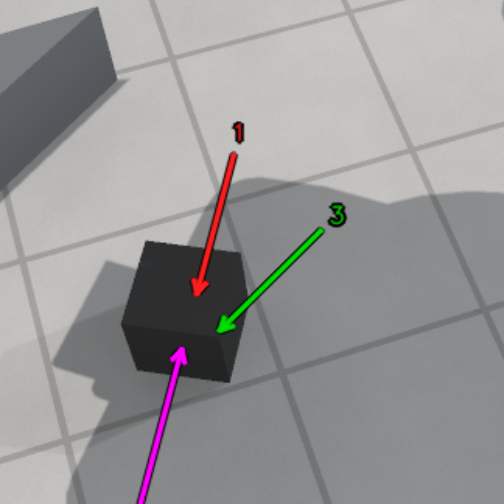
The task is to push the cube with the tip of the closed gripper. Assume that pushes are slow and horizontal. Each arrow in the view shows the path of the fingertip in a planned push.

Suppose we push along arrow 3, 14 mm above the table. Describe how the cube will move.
It slides, and turns clockwise by about 45° (seen from above).
